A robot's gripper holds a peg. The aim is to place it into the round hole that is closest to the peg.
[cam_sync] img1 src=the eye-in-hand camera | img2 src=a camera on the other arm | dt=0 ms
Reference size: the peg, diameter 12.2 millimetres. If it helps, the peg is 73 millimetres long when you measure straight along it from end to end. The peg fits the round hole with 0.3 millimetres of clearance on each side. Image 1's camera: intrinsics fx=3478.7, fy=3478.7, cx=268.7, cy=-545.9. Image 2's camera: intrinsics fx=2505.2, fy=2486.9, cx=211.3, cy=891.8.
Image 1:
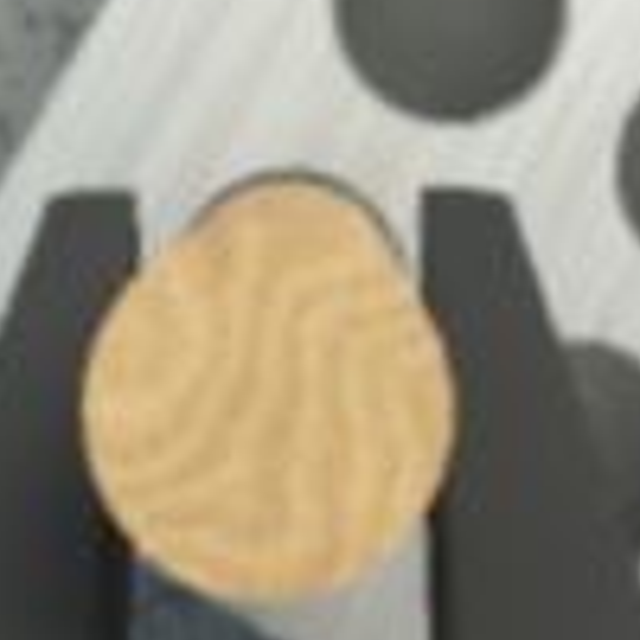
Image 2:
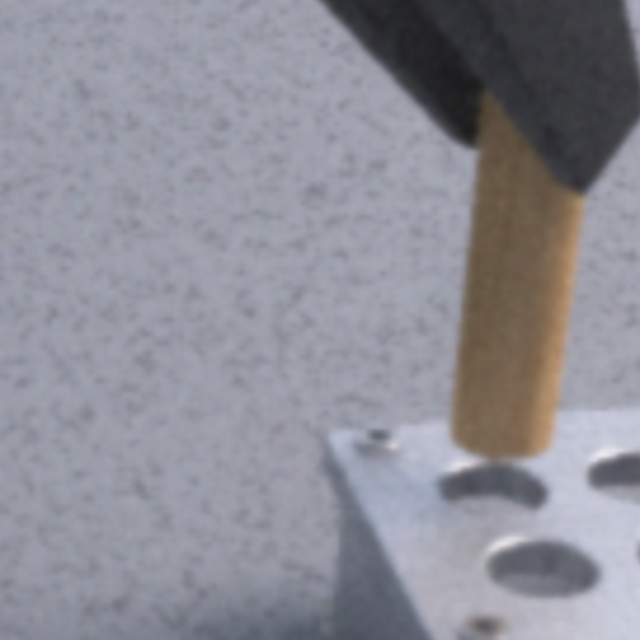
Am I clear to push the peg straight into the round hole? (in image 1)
Yes. It's lined up and straight, so guide it straight in.
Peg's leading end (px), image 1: (287,297)
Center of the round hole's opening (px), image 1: (289,293)
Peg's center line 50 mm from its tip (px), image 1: (276,362)
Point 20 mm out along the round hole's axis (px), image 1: (284,313)
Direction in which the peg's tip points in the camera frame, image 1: [0.01, 0.19, 0.98]
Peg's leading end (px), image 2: (500,435)
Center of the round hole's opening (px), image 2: (493,488)
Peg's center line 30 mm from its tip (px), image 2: (529,192)
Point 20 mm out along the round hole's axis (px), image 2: (511,334)
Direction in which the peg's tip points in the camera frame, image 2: [-0.03, 0.78, 0.62]
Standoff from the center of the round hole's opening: 7 mm
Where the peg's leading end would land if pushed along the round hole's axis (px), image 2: (494,487)
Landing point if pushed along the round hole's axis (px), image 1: (289,291)
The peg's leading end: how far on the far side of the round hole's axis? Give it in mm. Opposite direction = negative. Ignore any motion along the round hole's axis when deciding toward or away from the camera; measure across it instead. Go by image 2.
0
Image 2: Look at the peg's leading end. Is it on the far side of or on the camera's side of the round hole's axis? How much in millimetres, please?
0 mm
